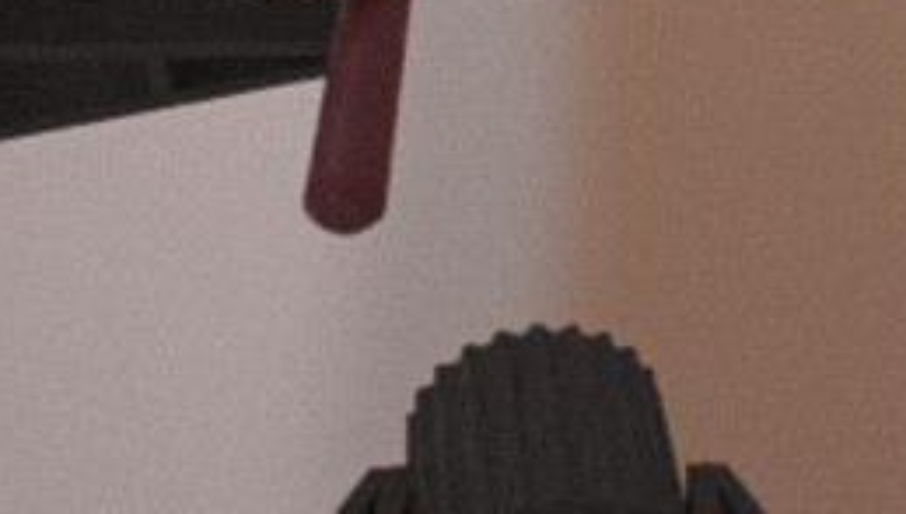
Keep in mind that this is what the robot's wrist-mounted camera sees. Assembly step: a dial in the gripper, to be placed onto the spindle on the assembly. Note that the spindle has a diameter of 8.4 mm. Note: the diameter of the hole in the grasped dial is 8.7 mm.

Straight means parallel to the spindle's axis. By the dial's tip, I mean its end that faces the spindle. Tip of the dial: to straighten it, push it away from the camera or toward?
Toward

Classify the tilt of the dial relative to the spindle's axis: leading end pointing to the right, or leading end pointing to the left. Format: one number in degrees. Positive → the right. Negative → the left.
-7

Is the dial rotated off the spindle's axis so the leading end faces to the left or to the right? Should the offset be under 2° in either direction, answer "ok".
Left

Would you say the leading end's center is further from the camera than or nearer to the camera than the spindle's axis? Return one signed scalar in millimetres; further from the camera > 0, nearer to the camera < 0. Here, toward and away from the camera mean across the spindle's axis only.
8.2

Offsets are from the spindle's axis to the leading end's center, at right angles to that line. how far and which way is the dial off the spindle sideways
19.9 mm right

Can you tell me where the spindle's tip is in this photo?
[342, 219]

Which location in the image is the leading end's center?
[534, 418]

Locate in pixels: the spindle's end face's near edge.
[342, 202]

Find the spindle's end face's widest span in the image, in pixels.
49

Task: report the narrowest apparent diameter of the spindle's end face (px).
34

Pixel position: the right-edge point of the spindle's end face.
[366, 220]

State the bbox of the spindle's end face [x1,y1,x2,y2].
[317, 202, 366, 236]

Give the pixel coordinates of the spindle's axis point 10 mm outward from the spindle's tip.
[328, 306]

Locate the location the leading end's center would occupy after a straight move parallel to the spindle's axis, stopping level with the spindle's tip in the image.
[535, 286]

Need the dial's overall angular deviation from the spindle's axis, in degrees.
9
